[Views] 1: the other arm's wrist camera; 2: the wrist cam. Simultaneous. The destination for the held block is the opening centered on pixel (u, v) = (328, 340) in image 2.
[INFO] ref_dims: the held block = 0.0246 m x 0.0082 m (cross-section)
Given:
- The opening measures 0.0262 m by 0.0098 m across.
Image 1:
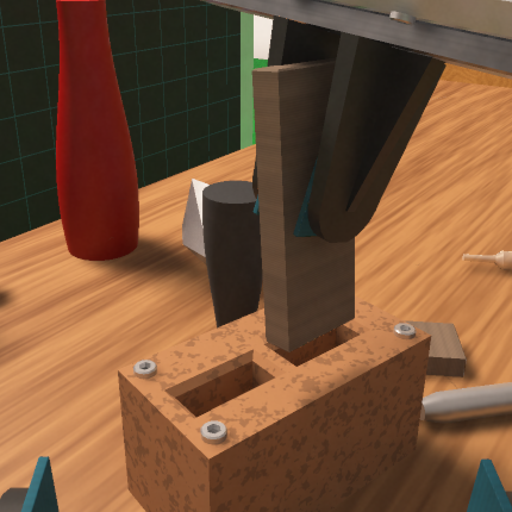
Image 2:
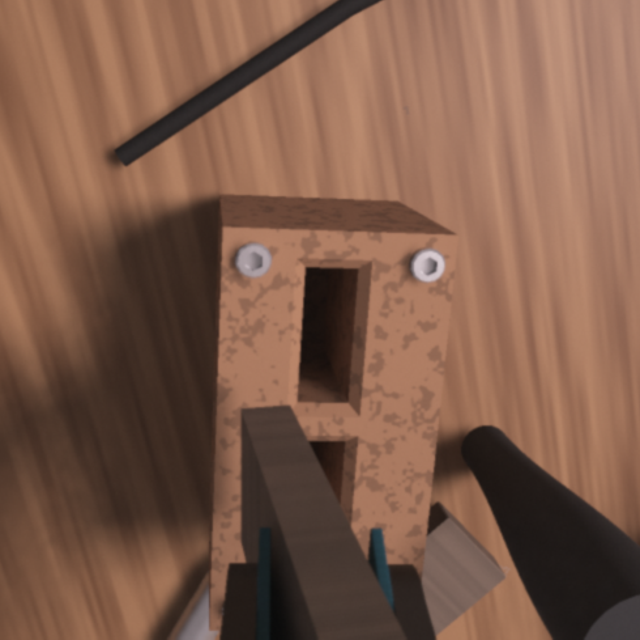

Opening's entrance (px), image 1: (226, 381)
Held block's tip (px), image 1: (311, 330)
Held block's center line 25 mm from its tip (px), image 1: (309, 239)
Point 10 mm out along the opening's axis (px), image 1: (225, 349)
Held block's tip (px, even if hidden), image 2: (264, 473)
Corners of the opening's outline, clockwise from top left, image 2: (306, 269), (360, 270), (350, 407), (298, 407)
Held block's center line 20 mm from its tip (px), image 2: (289, 545)
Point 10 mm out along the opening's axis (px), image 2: (338, 359)
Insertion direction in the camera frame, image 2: [-0.09, -0.22, 0.97]
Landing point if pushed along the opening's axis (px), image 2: (259, 435)
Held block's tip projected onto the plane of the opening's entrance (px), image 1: (309, 376)
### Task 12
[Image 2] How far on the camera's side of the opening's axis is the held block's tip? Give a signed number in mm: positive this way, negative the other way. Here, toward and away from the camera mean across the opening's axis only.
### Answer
-14.2
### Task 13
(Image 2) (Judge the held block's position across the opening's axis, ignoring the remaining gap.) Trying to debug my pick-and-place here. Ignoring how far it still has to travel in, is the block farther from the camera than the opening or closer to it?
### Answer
Farther
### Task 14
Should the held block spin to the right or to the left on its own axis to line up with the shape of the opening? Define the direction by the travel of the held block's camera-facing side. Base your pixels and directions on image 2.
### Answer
Right
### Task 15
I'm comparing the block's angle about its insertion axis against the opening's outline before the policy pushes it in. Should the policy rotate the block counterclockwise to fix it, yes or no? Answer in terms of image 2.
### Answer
No.
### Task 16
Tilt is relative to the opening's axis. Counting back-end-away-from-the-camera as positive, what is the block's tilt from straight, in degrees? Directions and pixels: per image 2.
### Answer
2.0 degrees
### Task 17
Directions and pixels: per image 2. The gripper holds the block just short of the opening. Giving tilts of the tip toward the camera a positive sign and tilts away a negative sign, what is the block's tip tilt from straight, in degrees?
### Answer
+2.0°
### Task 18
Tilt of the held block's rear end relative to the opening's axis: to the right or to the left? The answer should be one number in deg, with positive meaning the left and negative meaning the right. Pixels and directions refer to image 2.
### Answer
-5.5
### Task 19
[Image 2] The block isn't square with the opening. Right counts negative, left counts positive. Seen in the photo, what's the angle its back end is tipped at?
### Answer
-5.5°
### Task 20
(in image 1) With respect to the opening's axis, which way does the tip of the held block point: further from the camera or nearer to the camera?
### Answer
Nearer
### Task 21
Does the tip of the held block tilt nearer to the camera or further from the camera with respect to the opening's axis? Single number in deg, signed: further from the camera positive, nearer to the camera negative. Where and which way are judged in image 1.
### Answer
-4.5
